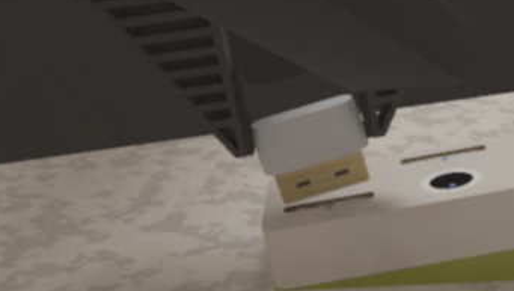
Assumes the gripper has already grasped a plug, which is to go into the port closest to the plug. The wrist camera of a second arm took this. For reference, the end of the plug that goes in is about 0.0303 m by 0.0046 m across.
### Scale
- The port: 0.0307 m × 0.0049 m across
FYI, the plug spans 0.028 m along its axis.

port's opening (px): (329, 202)
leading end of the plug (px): (327, 190)
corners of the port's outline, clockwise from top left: (285, 207), (373, 191), (373, 196), (284, 212)
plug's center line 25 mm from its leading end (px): (304, 121)
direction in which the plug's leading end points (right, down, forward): [0.26, 0.85, 0.47]
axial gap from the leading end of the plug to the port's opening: 3.8 mm
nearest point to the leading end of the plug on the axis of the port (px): (326, 191)
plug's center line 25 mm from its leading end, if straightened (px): (311, 119)
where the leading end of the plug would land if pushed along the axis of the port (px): (329, 201)
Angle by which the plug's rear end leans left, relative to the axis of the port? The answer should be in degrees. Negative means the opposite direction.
6
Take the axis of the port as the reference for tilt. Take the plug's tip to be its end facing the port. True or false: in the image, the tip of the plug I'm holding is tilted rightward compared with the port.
True
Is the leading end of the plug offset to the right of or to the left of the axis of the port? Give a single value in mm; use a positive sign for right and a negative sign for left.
0.1
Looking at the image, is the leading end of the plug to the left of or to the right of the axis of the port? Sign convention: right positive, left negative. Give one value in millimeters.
0.1
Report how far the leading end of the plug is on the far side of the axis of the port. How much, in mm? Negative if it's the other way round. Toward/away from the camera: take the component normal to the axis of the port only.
1.0
